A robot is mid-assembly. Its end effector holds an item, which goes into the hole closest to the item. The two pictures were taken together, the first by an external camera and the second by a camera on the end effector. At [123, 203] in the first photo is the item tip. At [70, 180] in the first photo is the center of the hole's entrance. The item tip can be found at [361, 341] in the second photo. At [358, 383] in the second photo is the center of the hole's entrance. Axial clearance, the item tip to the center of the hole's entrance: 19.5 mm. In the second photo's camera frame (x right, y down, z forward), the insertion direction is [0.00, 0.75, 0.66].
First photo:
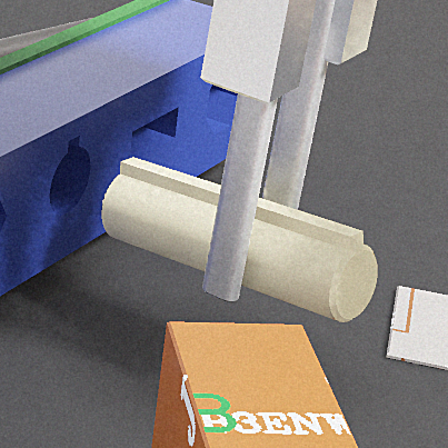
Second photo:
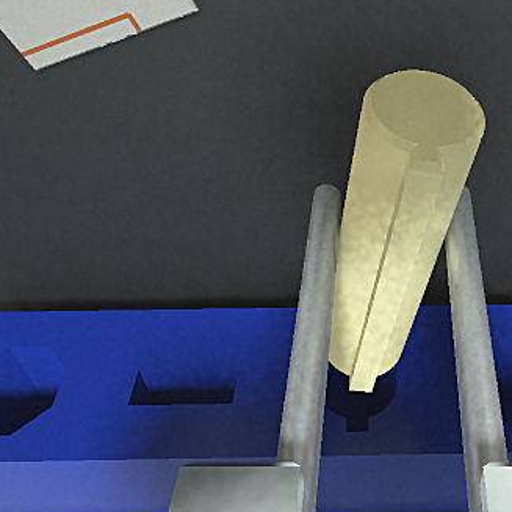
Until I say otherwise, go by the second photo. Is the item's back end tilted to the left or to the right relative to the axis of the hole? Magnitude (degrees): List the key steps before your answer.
Leading end at [361, 341]
50 mm back along its center line: [395, 217]
If it were straight, that would be at [354, 195]
The difference has a component of 38.9 px to the right
At about 5.03 px/mm, that's 38.9 / 5.03 = 7.7 mm
Its back end leans asin(7.7 / 50) = 9° that way, so its leading end points to the left
Answer: Right, 9°
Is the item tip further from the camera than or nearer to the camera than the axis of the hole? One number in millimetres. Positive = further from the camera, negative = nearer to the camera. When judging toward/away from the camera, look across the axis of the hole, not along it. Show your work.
The second photo: leading end at [361, 341], hole at [358, 383]
The first photo: leading end at [123, 203], hole at [70, 180]
Let g be the gap along the axis, d the offset away from the second photo's camera, and s the offset to the right in the second photo
s ≈ 1.6 mm
In the second photo it looks 9.9 mm out along the axis: 0.52 g + 0.85 d - 0.01 s = 9.9
In the first photo it looks 16.3 mm out along the axis: 0.88 g + 0.26 d - 0.4 s = 16.3
Solving: g = 19.3 mm, d = -0.1 mm
Answer: -0.1
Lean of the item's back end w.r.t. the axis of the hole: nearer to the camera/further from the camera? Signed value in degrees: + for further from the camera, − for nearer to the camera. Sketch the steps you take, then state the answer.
If it were straight, the item would be seen about 35° from end-on
It's seen about 29° from end-on
Its back end leans 35 - 29 = 6° nearer to the camera, so its leading end points further from the camera
Answer: -6
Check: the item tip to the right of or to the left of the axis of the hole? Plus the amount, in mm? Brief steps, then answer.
Leading end at [361, 341], hole at [358, 383]
Gap along the axis ≈ 19.5 mm
Pushed straight in, it lands at [363, 383]
Its miss has a component of 5.9 px to the right
Scale that way ≈ 3.7 px/mm
Offset = 5.9 / 3.7 = 1.6 mm
Answer: Right, 1.6 mm
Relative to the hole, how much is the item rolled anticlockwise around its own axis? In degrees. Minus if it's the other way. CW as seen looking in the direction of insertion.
-1
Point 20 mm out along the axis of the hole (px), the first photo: [127, 202]
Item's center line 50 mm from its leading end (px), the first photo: [263, 252]
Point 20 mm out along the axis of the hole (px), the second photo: [355, 339]
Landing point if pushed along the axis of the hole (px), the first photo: [67, 182]
